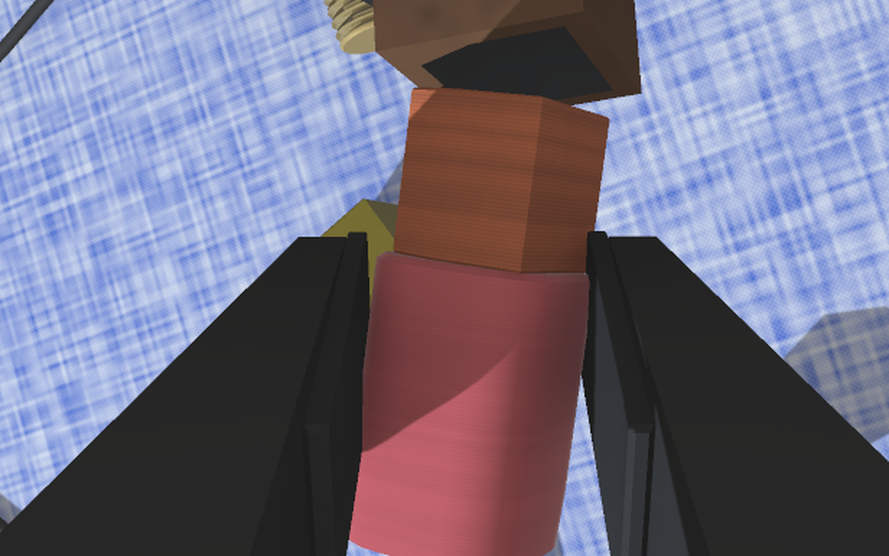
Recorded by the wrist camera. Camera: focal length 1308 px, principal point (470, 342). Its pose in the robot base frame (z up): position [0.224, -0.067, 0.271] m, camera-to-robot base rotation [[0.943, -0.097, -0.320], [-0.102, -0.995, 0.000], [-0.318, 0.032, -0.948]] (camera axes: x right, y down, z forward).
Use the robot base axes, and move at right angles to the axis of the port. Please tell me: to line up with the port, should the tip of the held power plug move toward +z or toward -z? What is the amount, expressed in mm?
1.3 mm -z
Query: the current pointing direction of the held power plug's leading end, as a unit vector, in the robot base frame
[0.25, 0.97, 0.04]
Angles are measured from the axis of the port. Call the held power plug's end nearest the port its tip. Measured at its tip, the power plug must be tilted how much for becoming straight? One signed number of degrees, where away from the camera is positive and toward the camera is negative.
+15°
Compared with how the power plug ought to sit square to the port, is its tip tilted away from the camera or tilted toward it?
Toward it
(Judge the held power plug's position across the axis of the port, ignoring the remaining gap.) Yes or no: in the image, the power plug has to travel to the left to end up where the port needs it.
No
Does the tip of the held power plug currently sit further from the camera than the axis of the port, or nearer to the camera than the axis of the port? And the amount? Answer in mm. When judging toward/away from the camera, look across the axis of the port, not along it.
1.1 mm nearer
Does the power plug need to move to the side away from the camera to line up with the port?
Yes
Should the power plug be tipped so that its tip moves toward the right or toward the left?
Its tip should move toward the left.
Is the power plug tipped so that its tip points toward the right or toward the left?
Its tip points toward the right.
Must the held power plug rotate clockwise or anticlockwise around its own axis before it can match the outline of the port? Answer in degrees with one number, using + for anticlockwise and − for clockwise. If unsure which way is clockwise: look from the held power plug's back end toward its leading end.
-5
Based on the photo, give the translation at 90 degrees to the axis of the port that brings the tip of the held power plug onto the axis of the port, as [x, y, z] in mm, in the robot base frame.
[0.6, -0.2, -1.3]
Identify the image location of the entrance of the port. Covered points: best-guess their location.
(516, 73)
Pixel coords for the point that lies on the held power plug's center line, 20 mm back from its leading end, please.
(482, 304)
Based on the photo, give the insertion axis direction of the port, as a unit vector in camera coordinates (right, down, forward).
[-0.05, -0.99, 0.16]
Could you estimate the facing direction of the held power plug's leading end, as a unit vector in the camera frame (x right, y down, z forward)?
[0.12, -0.99, -0.12]
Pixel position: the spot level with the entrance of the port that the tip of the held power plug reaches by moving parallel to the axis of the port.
(506, 70)
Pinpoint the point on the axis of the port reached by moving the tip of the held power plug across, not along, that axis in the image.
(518, 104)
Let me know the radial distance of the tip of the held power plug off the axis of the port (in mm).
1.4
